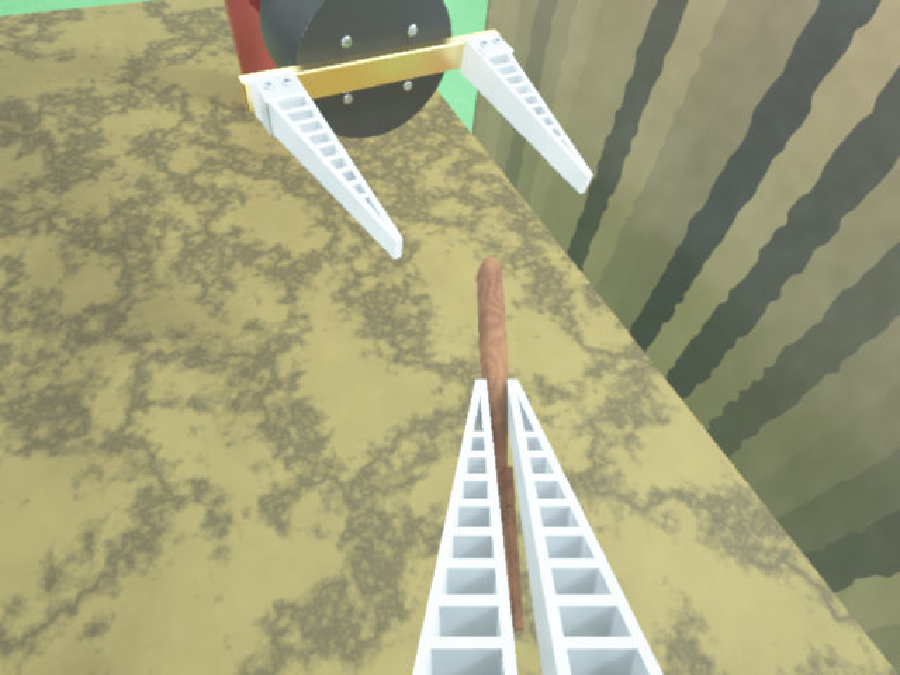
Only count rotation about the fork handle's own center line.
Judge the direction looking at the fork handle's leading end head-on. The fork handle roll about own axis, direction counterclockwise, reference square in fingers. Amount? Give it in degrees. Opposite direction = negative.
10

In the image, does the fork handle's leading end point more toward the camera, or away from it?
away

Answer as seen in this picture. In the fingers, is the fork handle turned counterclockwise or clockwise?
clockwise

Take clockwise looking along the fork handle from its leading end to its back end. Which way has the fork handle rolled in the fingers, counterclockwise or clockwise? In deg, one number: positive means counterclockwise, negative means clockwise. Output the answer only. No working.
10

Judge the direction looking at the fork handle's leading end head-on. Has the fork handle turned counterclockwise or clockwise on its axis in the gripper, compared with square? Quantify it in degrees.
10° counterclockwise
